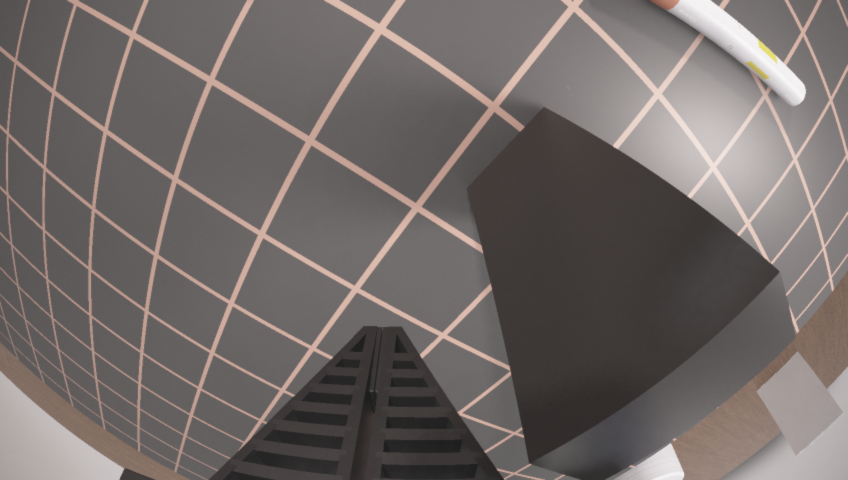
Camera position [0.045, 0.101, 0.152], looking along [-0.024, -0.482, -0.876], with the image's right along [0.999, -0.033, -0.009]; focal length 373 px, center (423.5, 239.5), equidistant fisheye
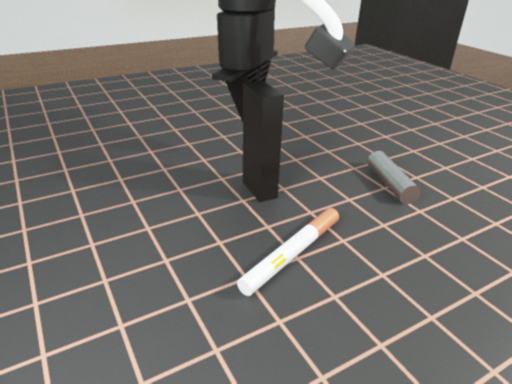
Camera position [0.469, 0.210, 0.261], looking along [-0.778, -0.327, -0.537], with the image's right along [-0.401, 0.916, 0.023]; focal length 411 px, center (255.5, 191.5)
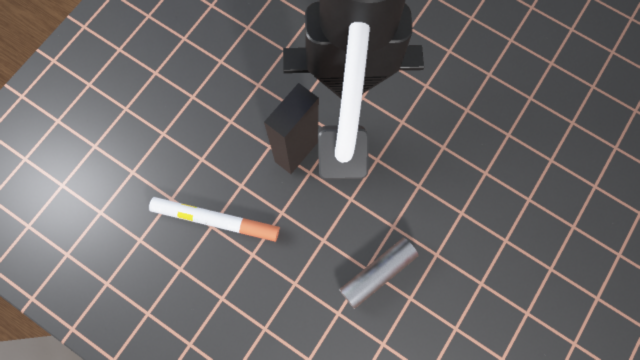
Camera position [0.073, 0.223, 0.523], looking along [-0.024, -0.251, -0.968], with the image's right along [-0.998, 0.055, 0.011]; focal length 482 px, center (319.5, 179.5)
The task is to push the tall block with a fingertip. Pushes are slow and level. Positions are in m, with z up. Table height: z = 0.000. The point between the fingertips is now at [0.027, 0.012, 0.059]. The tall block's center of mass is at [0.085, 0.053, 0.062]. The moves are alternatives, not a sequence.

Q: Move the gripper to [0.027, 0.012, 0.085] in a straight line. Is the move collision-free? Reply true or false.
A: true

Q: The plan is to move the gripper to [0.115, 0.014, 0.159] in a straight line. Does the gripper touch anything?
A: No

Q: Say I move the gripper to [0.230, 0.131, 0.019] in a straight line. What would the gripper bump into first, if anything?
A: The tall block
